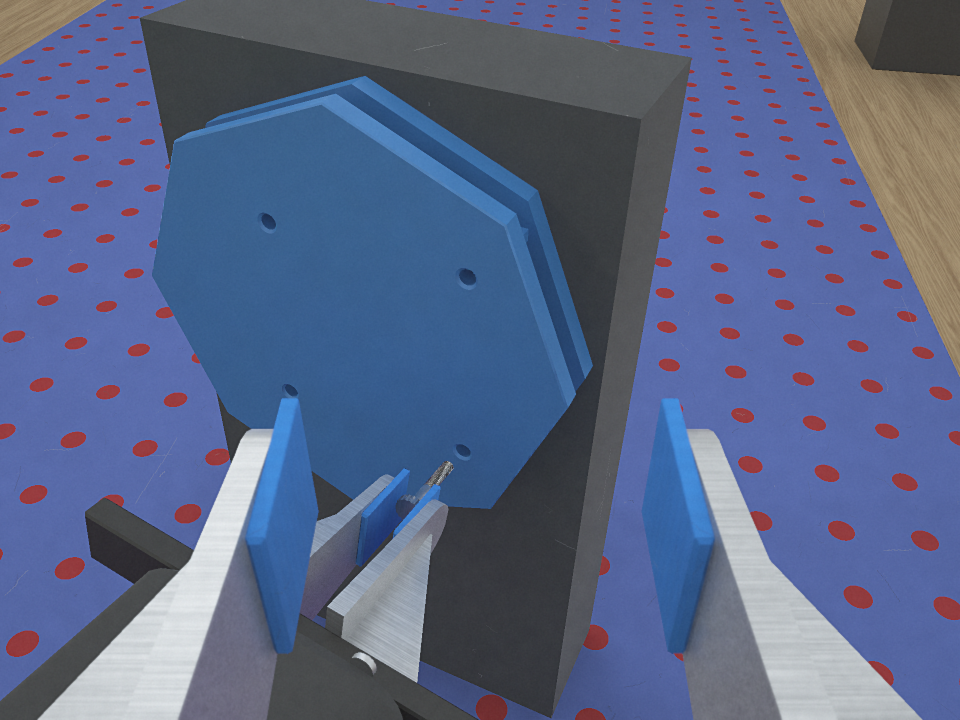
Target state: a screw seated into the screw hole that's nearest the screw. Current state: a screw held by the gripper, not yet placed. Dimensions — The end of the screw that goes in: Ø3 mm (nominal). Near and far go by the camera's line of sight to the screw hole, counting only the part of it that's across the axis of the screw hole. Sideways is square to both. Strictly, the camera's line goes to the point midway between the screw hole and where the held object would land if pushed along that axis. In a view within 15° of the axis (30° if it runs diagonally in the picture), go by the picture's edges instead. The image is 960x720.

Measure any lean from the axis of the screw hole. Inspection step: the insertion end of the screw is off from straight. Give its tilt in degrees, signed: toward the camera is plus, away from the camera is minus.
-3°

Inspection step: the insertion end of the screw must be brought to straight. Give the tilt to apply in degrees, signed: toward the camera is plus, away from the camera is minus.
3°

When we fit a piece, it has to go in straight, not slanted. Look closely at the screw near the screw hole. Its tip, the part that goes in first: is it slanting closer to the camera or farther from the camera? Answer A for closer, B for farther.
B

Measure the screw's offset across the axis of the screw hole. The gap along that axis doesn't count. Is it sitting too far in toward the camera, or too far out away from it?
Too far in toward the camera

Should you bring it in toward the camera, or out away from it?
Out away from it

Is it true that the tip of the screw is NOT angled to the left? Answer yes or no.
yes

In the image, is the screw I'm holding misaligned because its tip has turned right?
Yes

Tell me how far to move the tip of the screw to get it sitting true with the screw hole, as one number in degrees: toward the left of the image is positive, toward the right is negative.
4°
